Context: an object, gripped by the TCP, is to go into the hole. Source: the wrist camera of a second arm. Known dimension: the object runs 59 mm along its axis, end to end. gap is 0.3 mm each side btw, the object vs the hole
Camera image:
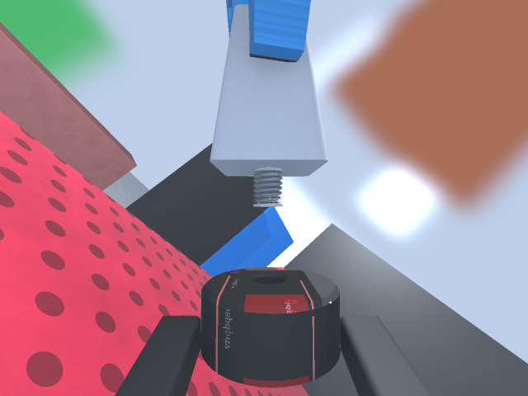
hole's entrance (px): (268, 277)
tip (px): (267, 206)
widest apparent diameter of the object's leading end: 30 px
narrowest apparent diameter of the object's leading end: 1 px
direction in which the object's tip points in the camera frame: [0.00, 1.00, -0.04]
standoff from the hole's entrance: 22.7 mm
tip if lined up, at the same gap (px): (268, 206)
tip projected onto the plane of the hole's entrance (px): (268, 277)
